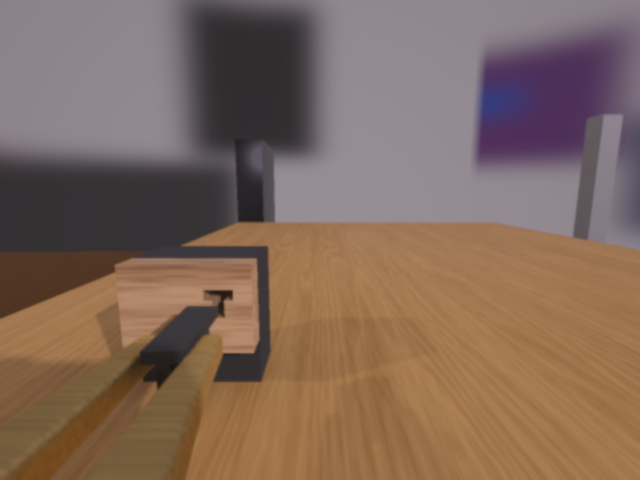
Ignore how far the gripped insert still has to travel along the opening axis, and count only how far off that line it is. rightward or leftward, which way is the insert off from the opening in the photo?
leftward
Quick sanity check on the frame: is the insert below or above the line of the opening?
Below
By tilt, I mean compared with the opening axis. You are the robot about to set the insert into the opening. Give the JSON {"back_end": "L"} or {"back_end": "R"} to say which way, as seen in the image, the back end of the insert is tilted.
{"back_end": "R"}
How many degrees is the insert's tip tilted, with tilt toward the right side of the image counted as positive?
-2°
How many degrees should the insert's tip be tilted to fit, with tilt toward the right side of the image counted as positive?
2°
